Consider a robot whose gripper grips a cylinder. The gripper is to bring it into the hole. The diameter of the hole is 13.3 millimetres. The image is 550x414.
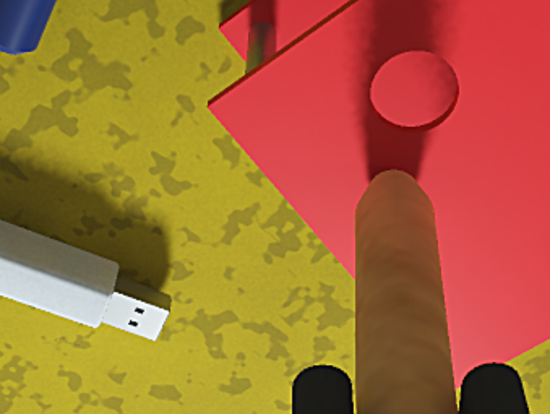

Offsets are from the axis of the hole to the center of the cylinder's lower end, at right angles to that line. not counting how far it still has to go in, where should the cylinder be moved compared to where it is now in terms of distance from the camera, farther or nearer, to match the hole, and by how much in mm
nearer, 15 mm
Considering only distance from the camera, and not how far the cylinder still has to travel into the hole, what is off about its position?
It is too far from the camera
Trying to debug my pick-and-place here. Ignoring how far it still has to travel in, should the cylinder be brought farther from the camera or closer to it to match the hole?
Closer
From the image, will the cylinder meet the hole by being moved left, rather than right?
No
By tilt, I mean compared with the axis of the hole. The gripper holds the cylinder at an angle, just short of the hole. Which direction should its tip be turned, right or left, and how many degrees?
Left, 2.5 degrees
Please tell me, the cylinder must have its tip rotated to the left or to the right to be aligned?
To the left.
